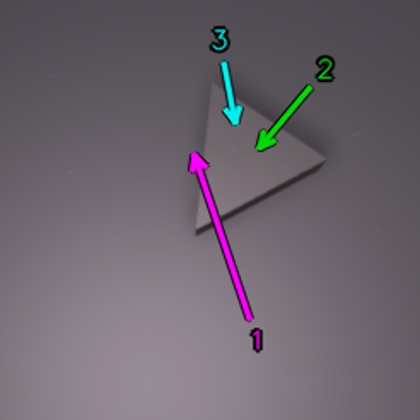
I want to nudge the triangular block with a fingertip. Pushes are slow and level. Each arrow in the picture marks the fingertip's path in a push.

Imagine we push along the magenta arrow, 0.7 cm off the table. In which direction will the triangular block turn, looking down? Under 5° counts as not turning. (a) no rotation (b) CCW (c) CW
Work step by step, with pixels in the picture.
The push goes from [249, 318] to [194, 155].
In the picture, it goes mostly up.
The center of mass is at [243, 163].
The push's line passes left of the center of mass.
Pushing up, left of the center of mass, turns it clockwise.
Answer: c
